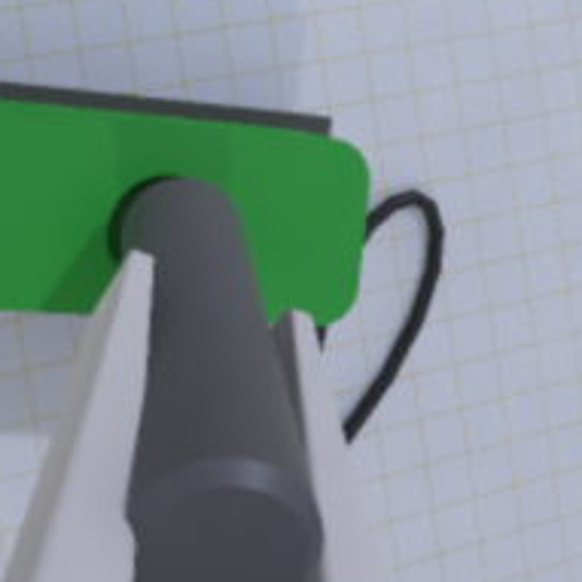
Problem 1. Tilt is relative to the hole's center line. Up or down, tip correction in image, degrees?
Down 16°
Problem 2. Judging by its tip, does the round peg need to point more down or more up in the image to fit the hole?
down
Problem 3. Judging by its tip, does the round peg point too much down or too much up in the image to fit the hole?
up
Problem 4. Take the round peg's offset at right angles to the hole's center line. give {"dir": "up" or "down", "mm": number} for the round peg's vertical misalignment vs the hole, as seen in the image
{"dir": "up", "mm": 2}
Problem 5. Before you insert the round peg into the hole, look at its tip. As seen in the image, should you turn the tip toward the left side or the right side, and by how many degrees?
The left side, 9 degrees
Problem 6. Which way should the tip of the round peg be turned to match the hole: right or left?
Left
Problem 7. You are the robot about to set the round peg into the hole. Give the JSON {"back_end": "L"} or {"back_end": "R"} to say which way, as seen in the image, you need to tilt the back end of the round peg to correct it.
{"back_end": "R"}
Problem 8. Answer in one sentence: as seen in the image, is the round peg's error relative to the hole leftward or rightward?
Its error is rightward.
